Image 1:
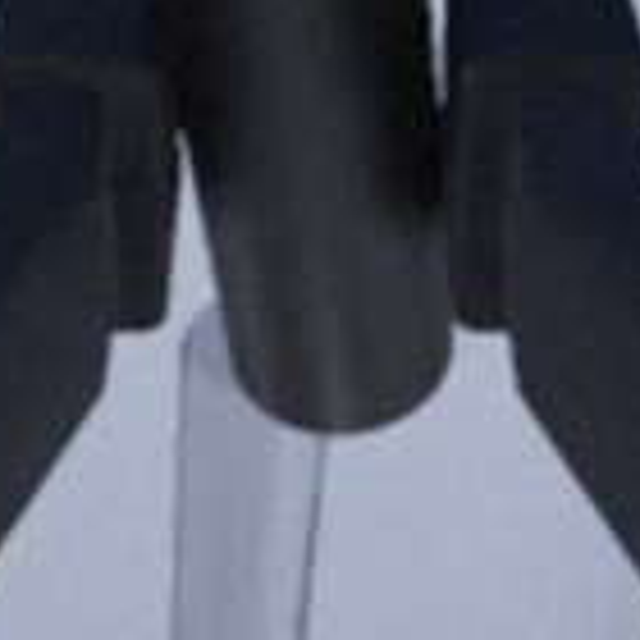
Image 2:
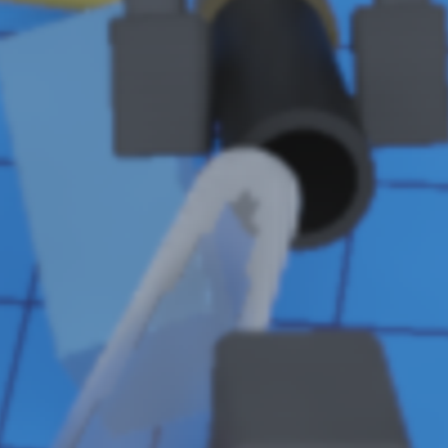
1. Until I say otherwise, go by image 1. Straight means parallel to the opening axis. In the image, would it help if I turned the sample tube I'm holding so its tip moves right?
No
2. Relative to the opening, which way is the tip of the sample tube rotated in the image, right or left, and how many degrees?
Right, 10 degrees
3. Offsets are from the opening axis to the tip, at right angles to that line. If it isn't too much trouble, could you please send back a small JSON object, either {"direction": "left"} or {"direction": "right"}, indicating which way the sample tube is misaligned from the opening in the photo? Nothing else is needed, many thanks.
{"direction": "left"}
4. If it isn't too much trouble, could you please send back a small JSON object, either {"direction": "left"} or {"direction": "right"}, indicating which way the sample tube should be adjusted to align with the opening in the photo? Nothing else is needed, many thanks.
{"direction": "right"}
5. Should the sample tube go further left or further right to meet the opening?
right
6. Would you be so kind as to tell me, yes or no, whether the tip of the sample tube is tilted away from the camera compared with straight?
Yes
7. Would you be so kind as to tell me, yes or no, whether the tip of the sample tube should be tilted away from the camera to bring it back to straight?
No
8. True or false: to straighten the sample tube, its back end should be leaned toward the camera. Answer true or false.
false
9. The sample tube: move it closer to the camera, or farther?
Closer
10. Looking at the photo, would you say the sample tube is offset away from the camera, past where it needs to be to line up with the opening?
Yes
